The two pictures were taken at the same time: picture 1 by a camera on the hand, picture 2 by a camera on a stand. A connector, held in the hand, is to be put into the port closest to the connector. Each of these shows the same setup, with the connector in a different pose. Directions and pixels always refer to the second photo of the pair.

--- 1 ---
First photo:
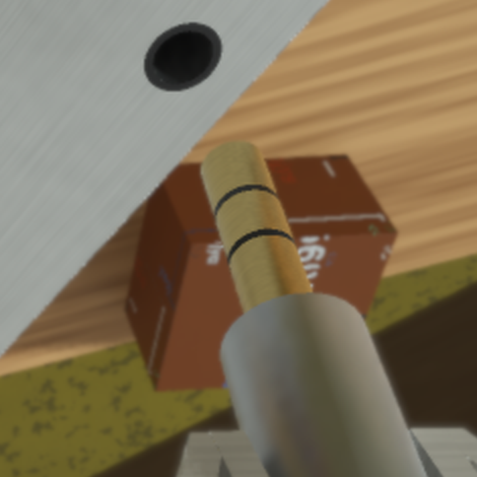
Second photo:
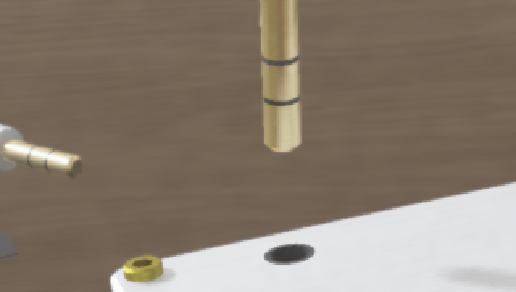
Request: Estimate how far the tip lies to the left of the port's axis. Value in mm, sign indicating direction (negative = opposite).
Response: -1
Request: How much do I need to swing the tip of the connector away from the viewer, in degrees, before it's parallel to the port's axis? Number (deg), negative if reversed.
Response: -5
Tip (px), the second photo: (283, 146)
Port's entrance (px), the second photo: (289, 253)
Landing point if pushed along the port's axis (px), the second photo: (294, 251)
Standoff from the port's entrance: 20 mm

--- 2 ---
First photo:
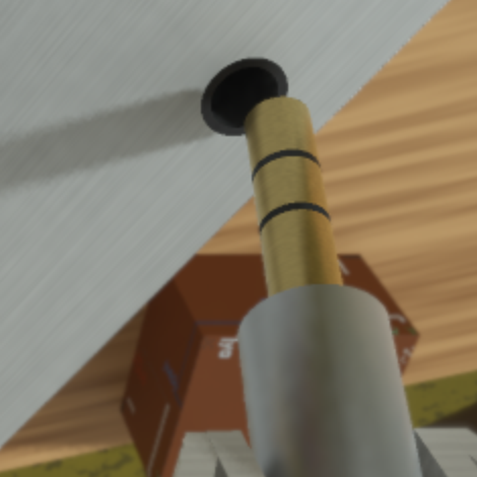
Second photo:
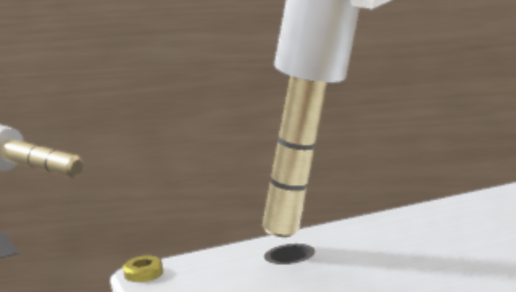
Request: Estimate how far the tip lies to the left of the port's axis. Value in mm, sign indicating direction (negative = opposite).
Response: +1
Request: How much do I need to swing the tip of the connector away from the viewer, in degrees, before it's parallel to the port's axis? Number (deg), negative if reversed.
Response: +2
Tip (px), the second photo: (279, 232)
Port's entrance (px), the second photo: (289, 253)
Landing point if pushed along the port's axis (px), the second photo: (281, 250)
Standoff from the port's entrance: 3 mm

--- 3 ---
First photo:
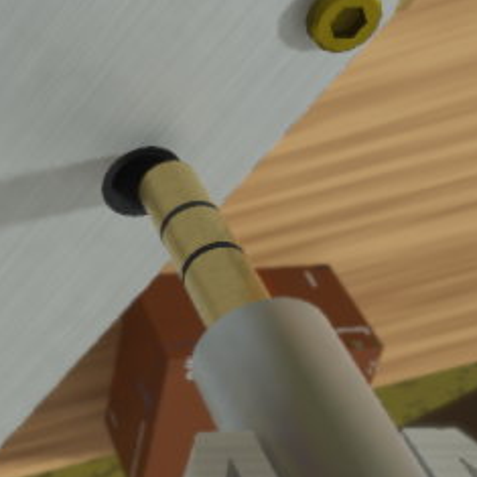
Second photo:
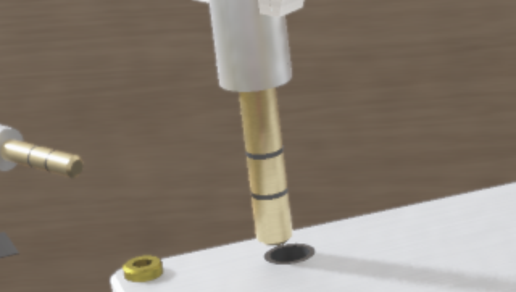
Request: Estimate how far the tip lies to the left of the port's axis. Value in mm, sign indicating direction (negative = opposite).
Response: +2
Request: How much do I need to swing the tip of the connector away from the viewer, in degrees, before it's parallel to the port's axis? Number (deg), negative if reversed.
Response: 0
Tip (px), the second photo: (275, 241)
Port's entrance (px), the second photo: (289, 253)
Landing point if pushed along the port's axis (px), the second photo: (276, 255)
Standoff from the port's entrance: 3 mm

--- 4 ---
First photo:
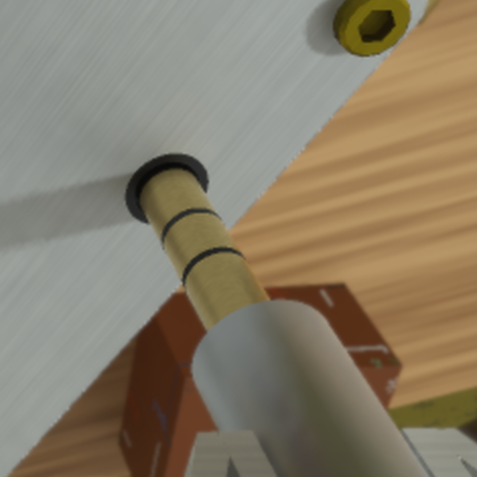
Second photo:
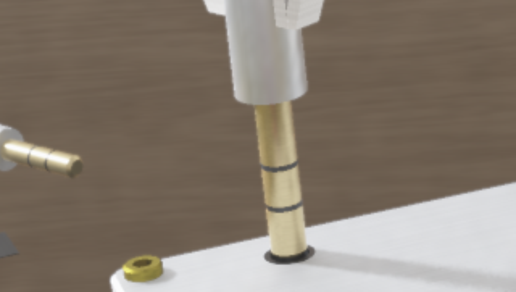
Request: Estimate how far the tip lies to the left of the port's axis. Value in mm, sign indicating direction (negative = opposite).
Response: 0
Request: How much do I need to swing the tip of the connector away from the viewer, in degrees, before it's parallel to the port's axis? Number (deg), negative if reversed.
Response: 0
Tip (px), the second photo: (289, 253)
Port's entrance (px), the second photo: (289, 253)
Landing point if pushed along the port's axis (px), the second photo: (289, 253)
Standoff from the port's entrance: 0 mm

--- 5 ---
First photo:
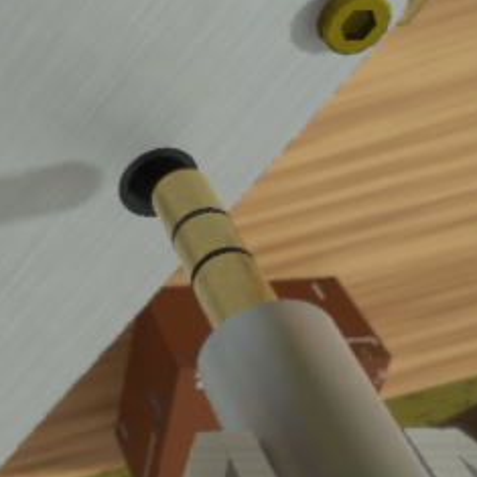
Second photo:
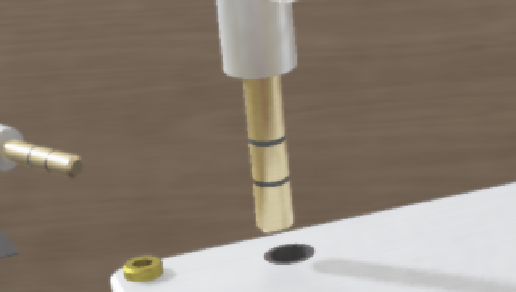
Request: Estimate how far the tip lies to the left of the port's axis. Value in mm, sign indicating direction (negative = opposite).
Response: +2
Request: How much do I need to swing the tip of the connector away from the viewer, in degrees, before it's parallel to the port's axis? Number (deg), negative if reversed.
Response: -1
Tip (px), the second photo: (275, 228)
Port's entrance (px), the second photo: (289, 253)
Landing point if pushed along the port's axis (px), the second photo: (279, 258)
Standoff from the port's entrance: 6 mm
